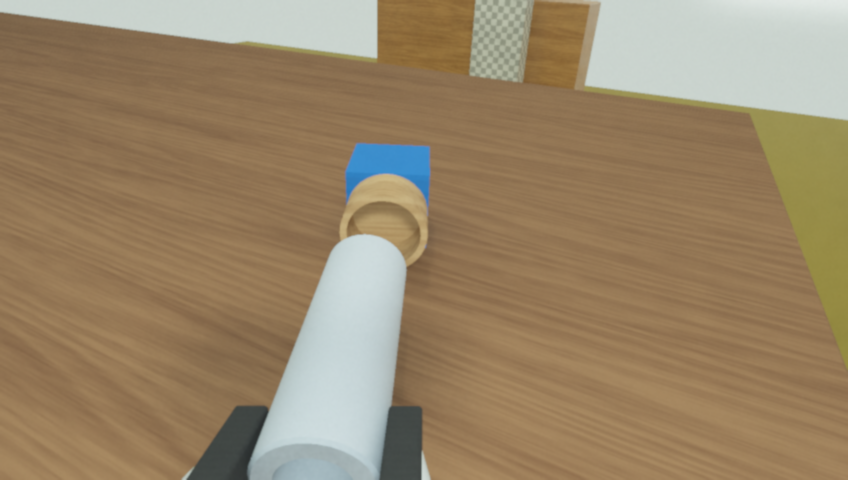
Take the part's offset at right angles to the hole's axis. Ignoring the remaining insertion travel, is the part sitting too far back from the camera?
No.
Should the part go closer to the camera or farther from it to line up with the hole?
Farther
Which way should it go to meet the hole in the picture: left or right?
Right
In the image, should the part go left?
No
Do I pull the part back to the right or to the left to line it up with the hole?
right
